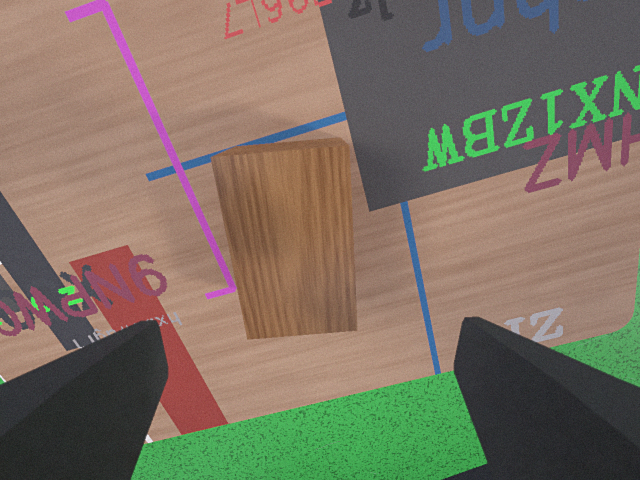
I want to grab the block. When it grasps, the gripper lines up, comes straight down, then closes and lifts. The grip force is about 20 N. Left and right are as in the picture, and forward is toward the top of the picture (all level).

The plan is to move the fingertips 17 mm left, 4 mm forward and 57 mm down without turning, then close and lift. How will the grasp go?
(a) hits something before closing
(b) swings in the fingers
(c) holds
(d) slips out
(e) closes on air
c
